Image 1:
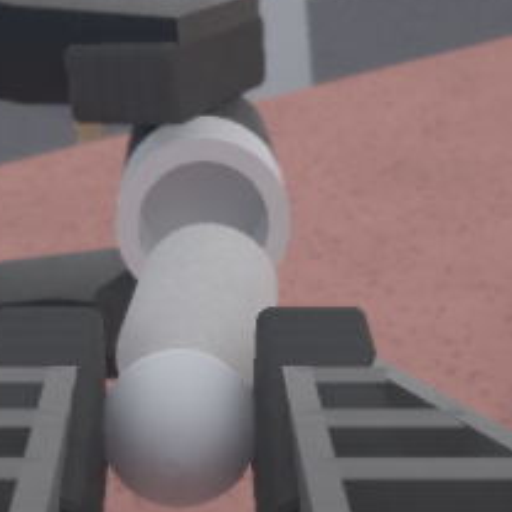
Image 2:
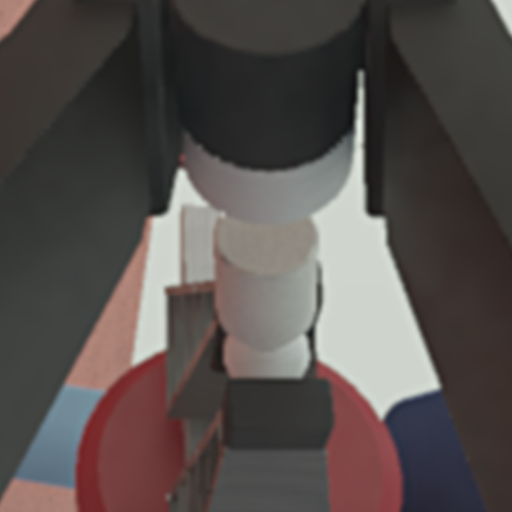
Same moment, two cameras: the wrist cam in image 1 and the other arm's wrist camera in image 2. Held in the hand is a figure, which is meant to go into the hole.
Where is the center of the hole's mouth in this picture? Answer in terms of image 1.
(203, 226)
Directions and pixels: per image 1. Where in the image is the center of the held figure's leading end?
(209, 288)
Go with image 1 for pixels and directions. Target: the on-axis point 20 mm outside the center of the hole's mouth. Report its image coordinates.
(206, 290)
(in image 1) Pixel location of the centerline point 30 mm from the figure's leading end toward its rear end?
(179, 430)
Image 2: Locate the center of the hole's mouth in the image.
(268, 153)
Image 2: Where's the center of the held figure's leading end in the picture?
(265, 234)
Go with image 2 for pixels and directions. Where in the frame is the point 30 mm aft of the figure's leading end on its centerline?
(266, 355)
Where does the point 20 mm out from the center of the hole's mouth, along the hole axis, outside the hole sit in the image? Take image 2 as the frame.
(268, 239)
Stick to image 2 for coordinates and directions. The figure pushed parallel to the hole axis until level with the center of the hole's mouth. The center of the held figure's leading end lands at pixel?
(265, 151)
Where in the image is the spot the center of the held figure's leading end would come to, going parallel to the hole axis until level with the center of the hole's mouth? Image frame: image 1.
(205, 228)
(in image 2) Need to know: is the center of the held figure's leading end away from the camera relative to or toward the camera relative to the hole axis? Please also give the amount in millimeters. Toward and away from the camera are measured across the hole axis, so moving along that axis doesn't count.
0 mm
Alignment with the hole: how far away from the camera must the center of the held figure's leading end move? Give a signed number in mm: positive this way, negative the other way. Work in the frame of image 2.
0
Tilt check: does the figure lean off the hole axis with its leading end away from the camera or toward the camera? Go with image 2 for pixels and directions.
away
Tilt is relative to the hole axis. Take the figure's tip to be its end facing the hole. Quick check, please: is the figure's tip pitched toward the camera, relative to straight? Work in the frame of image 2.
No
